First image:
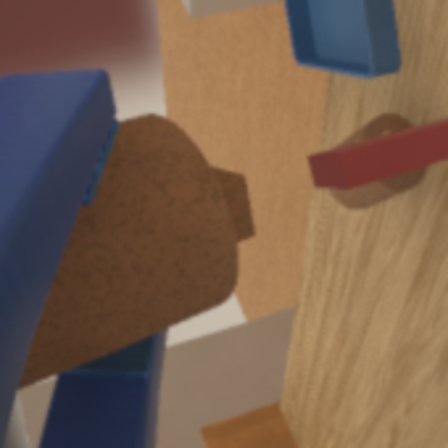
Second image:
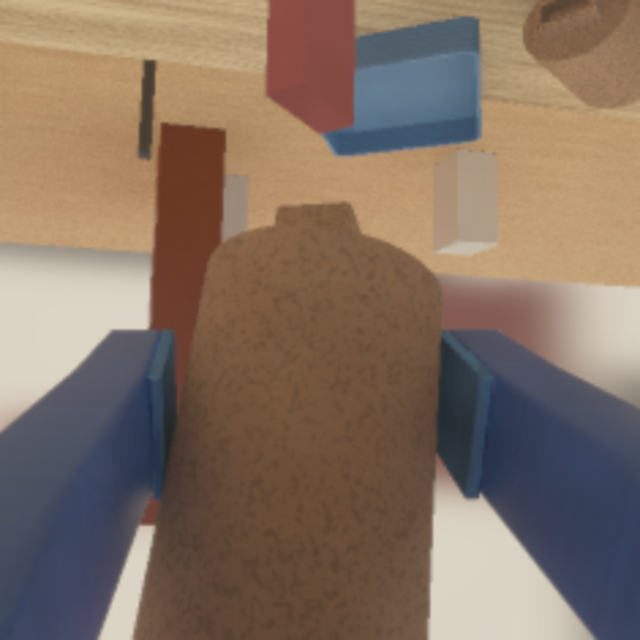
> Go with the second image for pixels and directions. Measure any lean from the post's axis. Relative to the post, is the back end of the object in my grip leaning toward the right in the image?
No

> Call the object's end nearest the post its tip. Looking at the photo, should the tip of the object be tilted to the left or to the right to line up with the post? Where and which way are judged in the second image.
To the left.

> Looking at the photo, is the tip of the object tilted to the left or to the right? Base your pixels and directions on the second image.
To the right.

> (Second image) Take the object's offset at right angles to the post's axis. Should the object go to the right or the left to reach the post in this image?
The left

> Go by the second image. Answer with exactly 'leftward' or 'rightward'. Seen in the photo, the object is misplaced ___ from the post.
rightward

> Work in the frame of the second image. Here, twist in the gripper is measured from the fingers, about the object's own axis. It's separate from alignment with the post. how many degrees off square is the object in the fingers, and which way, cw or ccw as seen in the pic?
22° ccw

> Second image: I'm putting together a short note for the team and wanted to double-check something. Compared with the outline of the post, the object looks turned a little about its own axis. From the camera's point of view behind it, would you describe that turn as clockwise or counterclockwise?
Clockwise

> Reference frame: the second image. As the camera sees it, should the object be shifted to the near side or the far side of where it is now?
the near side

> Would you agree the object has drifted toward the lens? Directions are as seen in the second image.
No

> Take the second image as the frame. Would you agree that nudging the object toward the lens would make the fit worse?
No

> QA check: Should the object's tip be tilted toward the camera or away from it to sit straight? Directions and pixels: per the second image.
The tip should be tilted 15° toward the camera.

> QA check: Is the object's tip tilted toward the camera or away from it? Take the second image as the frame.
The tip is tilted 15° away from the camera.

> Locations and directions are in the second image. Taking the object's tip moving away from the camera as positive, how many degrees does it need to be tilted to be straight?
-15°
